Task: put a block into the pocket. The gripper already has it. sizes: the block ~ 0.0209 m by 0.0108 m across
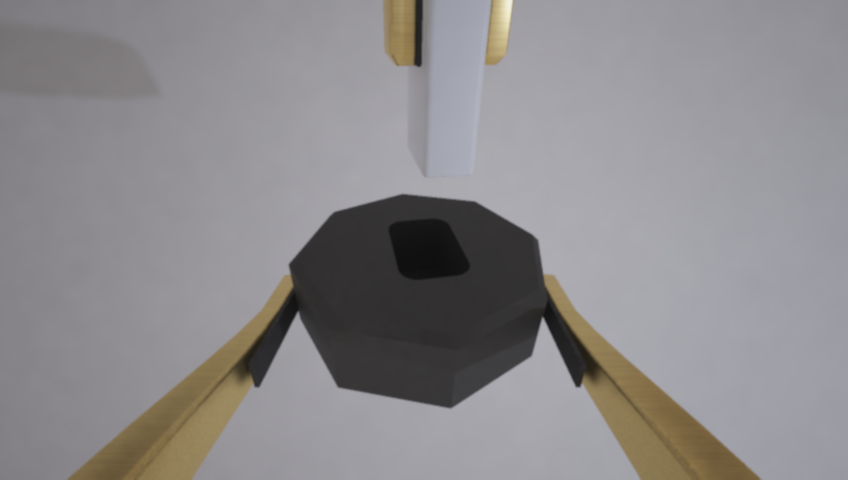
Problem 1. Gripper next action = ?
It's lined up and straight, so push it straight in.

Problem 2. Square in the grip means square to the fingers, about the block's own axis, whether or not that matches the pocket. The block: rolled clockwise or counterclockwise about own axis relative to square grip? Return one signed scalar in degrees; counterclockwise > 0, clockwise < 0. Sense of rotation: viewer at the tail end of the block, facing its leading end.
-4
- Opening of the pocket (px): (426, 245)
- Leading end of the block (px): (437, 159)
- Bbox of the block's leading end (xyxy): [406, 144, 474, 178]
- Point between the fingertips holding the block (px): (445, 64)
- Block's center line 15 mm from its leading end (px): (440, 89)
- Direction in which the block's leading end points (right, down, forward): [-0.03, 0.84, 0.54]
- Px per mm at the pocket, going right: 3.8
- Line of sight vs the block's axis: 70°

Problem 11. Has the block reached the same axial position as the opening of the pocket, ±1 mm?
No
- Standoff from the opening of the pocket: 23 mm
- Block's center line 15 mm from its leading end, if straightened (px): (440, 89)
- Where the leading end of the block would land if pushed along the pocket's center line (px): (433, 244)
